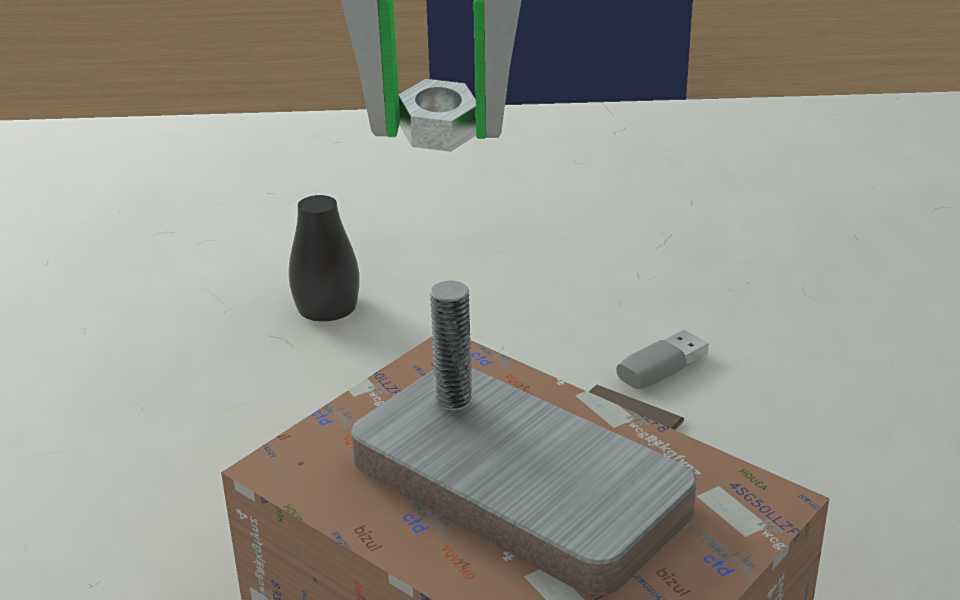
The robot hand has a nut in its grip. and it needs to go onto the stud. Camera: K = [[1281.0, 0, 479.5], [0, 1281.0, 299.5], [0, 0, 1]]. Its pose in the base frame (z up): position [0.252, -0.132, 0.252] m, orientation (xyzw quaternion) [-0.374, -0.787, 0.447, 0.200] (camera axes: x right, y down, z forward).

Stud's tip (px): [449, 289]
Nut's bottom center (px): [438, 130]
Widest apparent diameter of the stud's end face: 39 px
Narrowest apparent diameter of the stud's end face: 20 px
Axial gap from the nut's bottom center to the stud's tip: 42.3 mm
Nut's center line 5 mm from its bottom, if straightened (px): [437, 110]
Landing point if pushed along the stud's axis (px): [444, 287]
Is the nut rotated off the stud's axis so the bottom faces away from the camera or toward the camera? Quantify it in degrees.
10° away
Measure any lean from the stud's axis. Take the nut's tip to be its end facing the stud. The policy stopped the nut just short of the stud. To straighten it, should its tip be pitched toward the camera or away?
Its tip should be pitched toward the camera.
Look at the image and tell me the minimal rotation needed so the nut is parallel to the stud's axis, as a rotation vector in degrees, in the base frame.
[9, -6, 0]
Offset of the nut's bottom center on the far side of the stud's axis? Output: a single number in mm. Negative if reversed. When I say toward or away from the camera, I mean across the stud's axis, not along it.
1.0
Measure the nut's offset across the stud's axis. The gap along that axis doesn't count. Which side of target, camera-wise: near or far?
Far.
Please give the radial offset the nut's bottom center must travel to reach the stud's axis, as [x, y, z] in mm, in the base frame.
[-0.1, 1.6, 0.0]
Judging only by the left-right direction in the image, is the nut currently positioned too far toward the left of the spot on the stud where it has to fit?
Yes
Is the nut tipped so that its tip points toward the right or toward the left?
Its tip points toward the left.
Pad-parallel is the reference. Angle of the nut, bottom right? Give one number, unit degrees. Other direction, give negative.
-3
